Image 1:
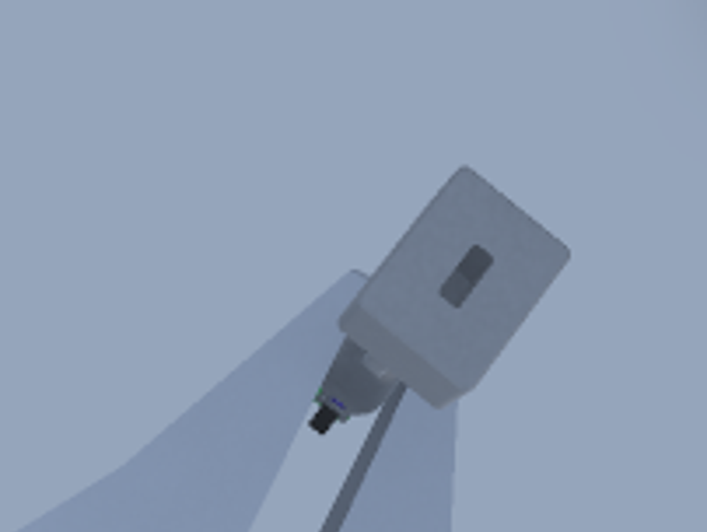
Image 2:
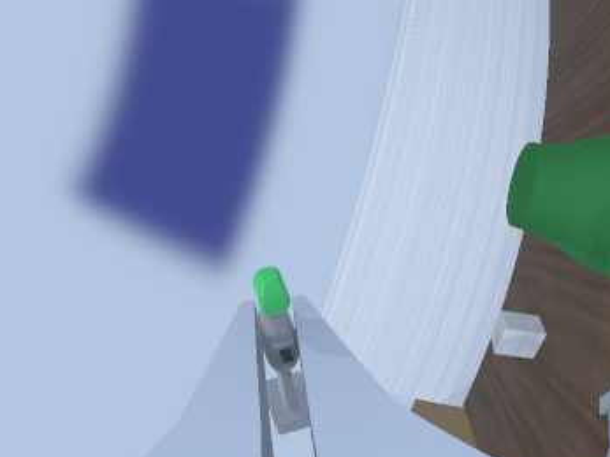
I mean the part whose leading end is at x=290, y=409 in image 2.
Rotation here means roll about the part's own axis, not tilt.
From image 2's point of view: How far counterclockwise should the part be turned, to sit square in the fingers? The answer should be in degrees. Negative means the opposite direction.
-11
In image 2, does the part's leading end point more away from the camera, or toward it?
away
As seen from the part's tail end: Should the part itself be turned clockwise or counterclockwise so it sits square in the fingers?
clockwise
